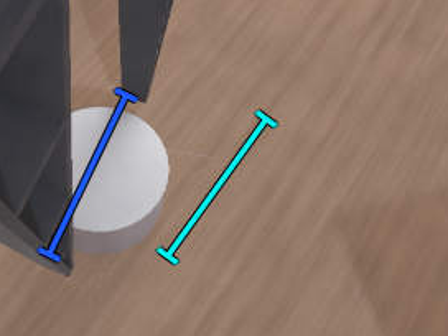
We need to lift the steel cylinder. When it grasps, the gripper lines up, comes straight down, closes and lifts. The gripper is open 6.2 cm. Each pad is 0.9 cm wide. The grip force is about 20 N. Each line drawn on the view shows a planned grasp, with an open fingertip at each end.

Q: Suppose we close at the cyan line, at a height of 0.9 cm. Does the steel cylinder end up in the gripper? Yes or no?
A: No
